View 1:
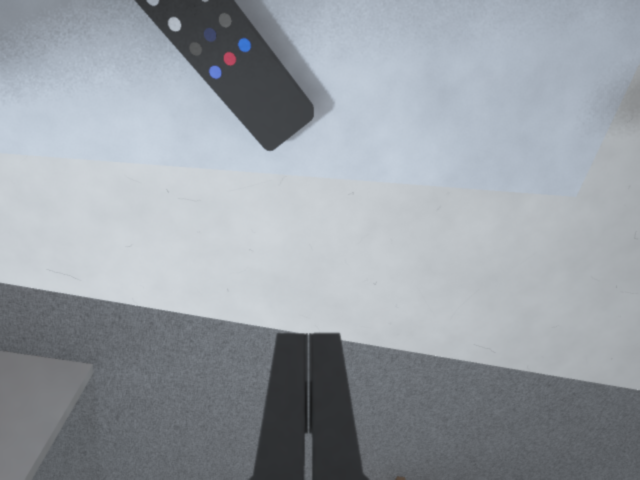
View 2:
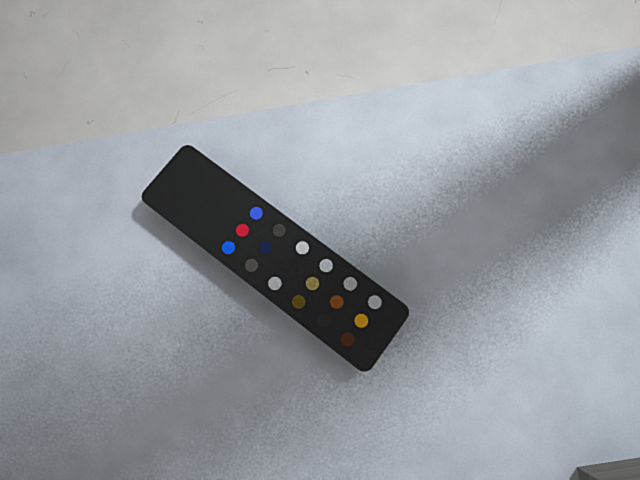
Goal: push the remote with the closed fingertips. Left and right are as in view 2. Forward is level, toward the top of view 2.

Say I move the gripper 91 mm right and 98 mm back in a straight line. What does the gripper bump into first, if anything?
Nothing
